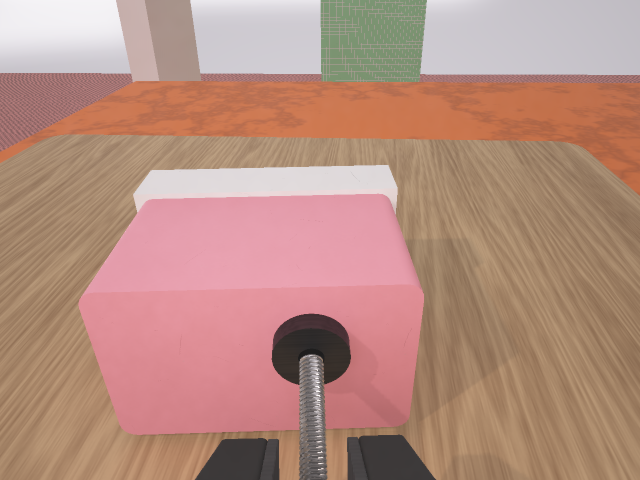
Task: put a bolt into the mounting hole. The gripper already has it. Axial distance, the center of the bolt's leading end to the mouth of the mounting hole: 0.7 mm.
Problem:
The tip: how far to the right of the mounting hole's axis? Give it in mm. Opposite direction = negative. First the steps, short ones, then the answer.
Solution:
Tip at (311, 360), mounting hole at (311, 358)
Gap along the axis ≈ 0.7 mm
Pushed straight in, it lands at (311, 358)
Its miss has a component of 0.0 px to the left
Scale that way ≈ 4.05 px/mm
Offset = 0.0 / 4.05 = 0.0 mm
Answer: 0.0

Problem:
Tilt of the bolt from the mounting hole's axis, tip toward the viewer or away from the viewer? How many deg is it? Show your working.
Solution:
If it were straight, the bolt would be seen about 45° from end-on
It's seen about 56° from end-on
Its tail end leans 56 - 45 = 11° away from the viewer, so its tip points toward the viewer
Answer: 11 degrees toward

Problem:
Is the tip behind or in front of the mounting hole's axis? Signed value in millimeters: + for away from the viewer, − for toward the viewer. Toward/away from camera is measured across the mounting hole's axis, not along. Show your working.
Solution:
Tip at (311, 360), mounting hole at (311, 358)
Gap along the axis ≈ 0.7 mm
Pushed straight in, it lands at (311, 358)
Its miss has a component of 0.1 px away from the viewer
Scale that way ≈ 2.97 px/mm
Offset = 0.1 / 2.97 = 0.0 mm
Answer: 0.0

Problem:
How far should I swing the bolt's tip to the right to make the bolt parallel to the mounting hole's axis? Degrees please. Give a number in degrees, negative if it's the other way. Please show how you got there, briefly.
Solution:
Tip at (311, 360)
20 mm back along its center line: (312, 440)
If it were straight, that would be at (312, 430)
The difference has a component of 0.1 px to the right
At about 4.73 px/mm, that's 0.1 / 4.73 = 0.0 mm
Its tail end leans asin(0.0 / 20) = 0° that way
Answer: 0
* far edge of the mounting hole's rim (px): (311, 368)
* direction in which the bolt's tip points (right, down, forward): [-0.03, -0.67, 0.75]
